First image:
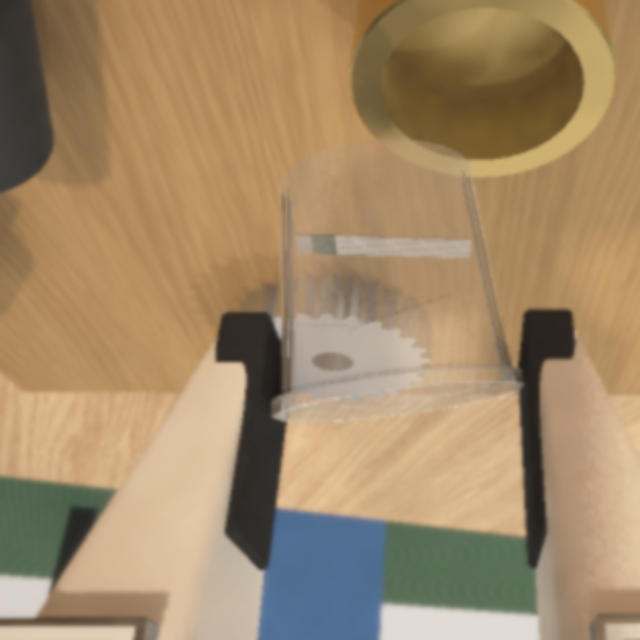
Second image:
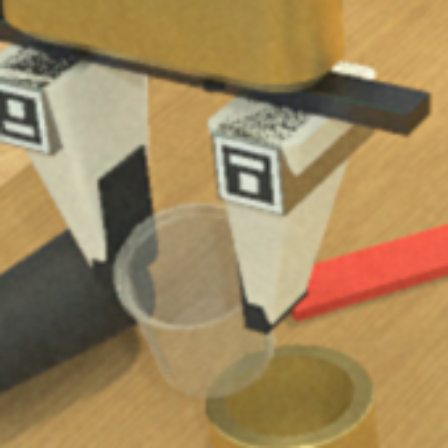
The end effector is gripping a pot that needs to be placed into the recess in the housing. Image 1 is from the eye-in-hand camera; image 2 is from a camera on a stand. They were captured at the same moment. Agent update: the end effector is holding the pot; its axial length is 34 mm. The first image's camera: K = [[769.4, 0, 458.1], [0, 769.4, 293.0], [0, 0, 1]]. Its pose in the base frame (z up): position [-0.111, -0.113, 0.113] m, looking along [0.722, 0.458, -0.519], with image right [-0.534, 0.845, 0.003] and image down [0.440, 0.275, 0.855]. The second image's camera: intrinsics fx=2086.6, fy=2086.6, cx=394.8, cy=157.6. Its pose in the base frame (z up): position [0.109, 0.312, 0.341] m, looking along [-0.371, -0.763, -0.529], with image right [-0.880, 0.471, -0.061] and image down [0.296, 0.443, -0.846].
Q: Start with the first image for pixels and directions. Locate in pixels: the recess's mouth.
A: x=482, y=92
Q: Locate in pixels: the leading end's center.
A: x=376, y=181
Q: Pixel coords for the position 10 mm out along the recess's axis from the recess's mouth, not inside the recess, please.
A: x=483, y=140
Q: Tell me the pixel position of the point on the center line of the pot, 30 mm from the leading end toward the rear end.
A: x=398, y=374
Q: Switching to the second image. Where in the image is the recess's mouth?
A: x=289, y=395
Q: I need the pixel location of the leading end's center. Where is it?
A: x=215, y=347
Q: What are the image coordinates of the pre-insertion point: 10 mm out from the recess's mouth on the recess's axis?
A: x=286, y=362
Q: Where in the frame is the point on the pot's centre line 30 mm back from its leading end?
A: x=194, y=275
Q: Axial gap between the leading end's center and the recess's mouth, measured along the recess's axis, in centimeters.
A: 1.32 cm
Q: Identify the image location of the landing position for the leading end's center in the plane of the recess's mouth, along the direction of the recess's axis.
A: x=221, y=389
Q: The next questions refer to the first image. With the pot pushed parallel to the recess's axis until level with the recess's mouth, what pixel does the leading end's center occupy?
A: x=380, y=118
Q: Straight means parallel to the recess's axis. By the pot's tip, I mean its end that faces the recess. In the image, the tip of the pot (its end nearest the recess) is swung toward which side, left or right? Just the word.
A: left
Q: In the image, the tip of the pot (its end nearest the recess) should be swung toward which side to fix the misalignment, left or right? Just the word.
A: right
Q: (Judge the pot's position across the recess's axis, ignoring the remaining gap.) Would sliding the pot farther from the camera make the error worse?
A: Yes
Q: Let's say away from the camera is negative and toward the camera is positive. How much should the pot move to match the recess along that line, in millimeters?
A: +6.2 mm
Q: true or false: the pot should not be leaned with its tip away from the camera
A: false
